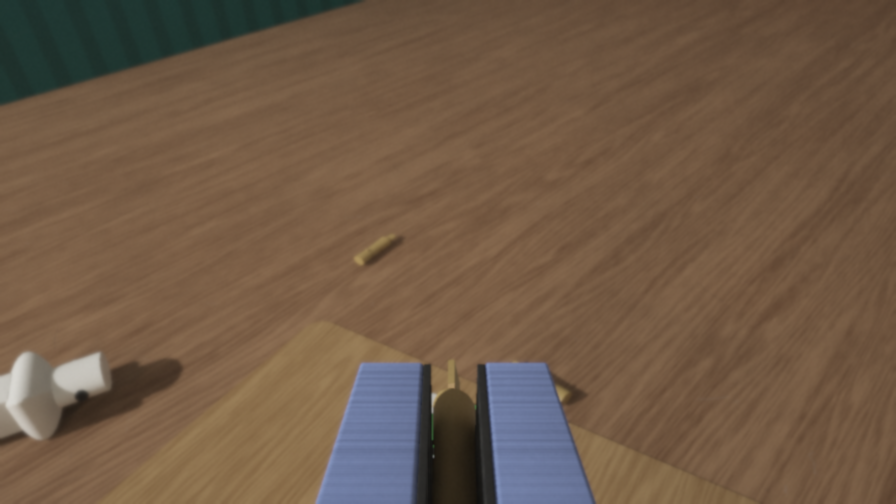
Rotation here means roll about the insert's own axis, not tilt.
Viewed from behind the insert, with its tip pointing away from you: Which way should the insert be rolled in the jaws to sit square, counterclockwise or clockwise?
clockwise
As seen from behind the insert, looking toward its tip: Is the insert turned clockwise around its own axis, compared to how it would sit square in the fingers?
no
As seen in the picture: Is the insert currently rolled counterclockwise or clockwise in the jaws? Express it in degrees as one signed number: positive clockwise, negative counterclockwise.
-11
